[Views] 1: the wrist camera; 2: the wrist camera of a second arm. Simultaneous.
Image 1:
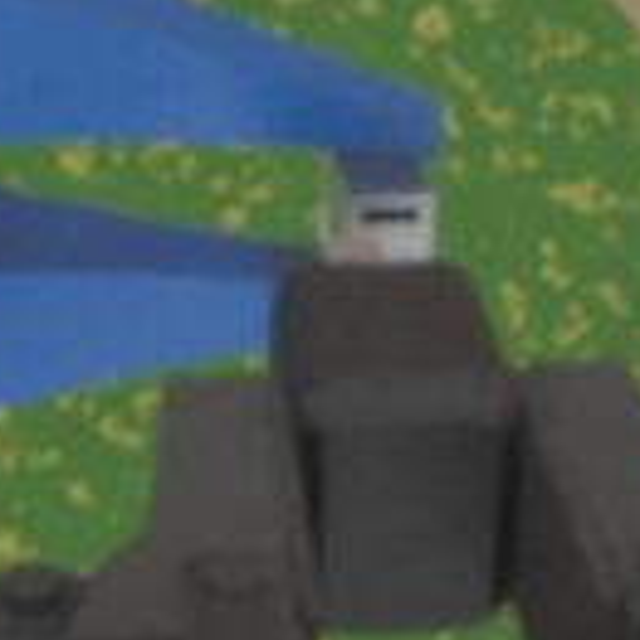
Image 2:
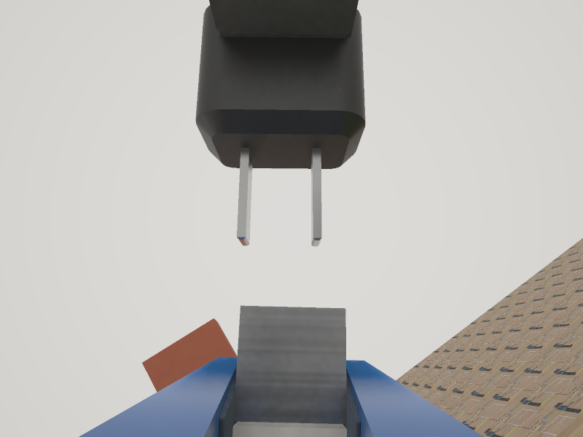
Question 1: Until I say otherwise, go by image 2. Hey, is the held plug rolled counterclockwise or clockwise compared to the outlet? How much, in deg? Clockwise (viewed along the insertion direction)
0 degrees
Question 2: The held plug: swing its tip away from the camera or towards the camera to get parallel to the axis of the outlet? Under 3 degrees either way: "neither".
neither
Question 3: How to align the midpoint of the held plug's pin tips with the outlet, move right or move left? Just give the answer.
Right
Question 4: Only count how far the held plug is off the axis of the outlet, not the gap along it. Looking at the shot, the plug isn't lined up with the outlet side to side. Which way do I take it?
Right
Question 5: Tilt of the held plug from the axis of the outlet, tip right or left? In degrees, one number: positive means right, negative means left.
1
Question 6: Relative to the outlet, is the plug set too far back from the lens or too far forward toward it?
Too far forward toward the lens, 6 mm.
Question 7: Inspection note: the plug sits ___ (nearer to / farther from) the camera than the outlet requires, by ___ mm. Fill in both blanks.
Nearer to, 6 mm
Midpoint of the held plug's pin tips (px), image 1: (347, 291)
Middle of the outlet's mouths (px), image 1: (388, 262)
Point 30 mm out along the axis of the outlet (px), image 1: (436, 403)
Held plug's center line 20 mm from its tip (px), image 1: (372, 386)
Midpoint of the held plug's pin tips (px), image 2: (279, 243)
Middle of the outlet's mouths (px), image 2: (293, 308)
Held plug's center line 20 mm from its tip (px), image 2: (281, 137)
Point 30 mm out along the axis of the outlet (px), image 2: (297, 157)
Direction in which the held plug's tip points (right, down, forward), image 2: [-0.01, 0.97, -0.26]
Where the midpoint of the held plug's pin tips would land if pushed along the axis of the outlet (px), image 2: (277, 306)
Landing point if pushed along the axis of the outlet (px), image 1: (334, 246)
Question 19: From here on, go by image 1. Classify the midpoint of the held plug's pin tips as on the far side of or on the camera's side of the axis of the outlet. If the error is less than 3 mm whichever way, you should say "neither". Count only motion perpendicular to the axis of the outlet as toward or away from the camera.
Camera's side
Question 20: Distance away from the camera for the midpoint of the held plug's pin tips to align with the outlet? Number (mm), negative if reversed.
4
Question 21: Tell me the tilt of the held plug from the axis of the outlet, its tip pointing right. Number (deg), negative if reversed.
1
